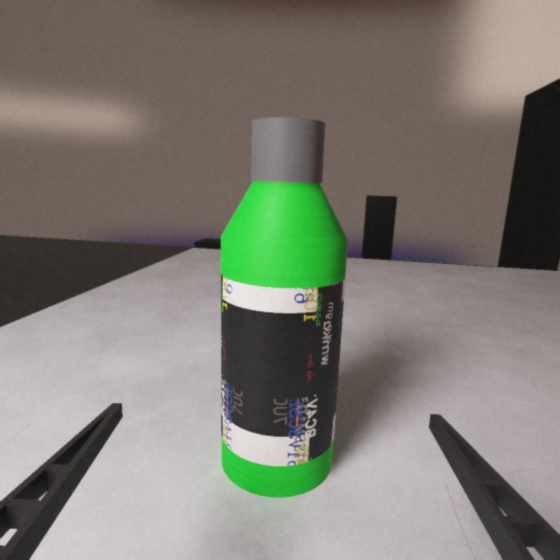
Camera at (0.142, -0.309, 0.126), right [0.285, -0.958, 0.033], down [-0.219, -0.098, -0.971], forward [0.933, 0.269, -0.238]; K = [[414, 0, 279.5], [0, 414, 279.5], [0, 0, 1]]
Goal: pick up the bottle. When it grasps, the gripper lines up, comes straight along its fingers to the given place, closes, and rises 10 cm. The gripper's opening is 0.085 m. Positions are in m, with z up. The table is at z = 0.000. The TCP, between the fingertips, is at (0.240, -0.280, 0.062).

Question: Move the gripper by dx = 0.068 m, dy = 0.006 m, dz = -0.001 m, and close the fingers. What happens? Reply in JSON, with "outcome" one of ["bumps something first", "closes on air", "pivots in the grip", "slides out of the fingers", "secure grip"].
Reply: {"outcome": "secure grip"}

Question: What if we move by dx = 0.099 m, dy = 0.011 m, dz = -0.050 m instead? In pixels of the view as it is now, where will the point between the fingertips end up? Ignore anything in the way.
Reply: (307, 397)

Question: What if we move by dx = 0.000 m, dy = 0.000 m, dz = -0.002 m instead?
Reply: (275, 421)

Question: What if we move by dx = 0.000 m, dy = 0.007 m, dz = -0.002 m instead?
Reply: (252, 416)

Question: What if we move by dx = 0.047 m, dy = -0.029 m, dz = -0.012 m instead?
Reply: (386, 393)
